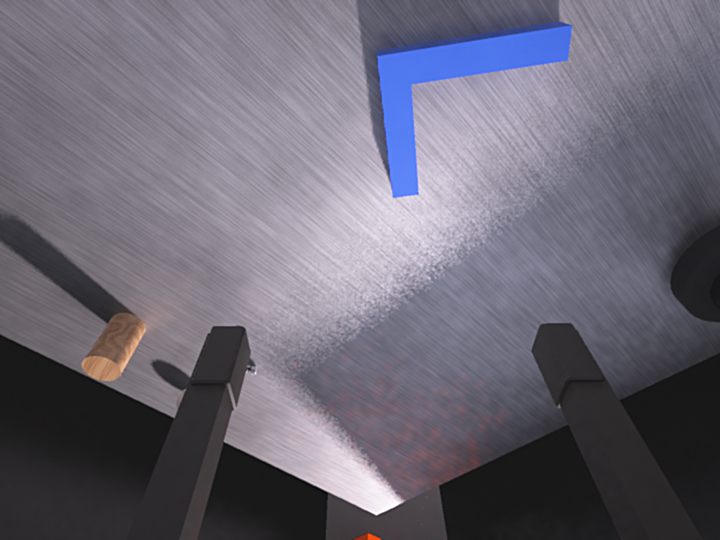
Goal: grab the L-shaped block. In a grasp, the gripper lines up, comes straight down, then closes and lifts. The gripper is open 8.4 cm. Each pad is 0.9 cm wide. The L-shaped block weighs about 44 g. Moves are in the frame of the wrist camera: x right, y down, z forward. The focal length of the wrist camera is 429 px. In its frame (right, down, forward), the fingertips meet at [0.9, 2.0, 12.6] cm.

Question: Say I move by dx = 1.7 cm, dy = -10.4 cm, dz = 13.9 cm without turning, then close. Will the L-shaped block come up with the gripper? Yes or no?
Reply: Yes

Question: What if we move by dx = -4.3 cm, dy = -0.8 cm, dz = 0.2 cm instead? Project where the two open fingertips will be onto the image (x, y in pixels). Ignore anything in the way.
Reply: [106, 313] and [386, 311]

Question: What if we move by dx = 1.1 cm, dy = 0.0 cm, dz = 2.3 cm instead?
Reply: [296, 329] and [538, 327]

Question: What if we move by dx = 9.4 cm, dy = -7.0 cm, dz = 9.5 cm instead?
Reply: [478, 173] and [640, 172]

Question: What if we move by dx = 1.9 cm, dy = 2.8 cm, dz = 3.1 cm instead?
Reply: [322, 403] and [551, 401]

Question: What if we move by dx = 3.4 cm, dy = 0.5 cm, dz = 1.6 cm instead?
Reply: [362, 348] and [615, 346]

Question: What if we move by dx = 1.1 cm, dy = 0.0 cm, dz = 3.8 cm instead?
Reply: [304, 323] and [524, 322]

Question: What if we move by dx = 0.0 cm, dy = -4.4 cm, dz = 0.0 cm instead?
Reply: [248, 188] and [534, 186]
